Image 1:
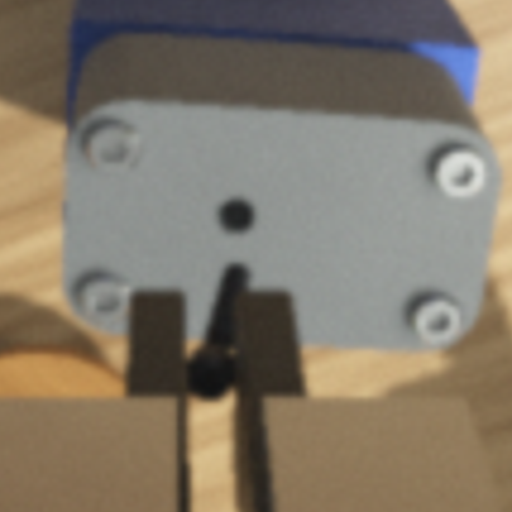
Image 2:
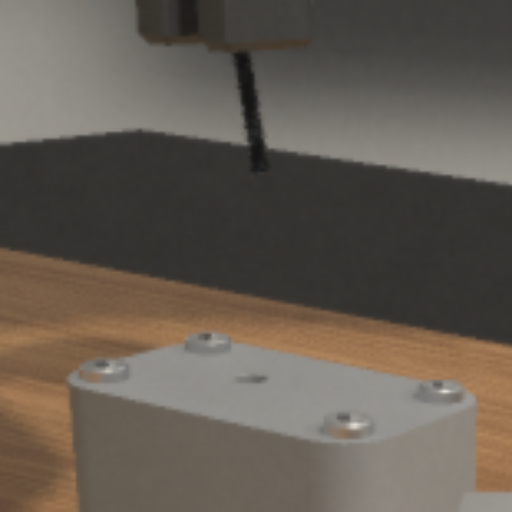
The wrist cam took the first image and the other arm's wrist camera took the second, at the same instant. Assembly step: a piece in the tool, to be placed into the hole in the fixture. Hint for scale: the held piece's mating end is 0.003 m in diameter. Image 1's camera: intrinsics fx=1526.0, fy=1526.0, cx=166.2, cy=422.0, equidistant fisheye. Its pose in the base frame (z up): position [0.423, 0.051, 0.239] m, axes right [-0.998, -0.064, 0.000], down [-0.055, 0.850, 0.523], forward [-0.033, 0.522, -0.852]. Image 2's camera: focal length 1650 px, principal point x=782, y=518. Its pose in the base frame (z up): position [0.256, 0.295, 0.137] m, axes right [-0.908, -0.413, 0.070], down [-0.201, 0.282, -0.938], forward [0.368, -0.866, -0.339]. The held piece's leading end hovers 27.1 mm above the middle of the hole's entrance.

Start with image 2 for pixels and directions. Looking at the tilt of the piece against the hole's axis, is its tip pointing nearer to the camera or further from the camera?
nearer

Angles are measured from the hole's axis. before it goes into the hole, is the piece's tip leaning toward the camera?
yes

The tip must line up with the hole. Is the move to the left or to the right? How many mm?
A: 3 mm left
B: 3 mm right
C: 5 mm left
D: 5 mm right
A

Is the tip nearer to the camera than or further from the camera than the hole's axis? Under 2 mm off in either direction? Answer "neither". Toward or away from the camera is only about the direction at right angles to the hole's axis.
further

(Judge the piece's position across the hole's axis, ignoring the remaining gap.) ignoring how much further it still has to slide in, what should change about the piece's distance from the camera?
make it closer

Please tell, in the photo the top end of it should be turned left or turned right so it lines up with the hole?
right

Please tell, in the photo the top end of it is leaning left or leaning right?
left
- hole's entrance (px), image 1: x=235, y=216
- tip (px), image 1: x=237, y=274
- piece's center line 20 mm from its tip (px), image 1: x=210, y=372
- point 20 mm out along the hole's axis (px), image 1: x=243, y=292
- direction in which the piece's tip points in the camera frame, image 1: [0.16, -0.52, 0.84]
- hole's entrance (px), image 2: x=250, y=378
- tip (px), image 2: x=261, y=174
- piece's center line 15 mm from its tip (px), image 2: x=242, y=60
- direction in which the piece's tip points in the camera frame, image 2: [0.08, 0.95, 0.29]
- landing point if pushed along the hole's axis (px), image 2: x=269, y=368
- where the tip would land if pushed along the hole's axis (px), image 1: x=227, y=173

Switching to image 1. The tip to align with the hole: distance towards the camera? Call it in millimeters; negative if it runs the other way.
-6

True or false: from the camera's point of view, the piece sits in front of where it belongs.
True
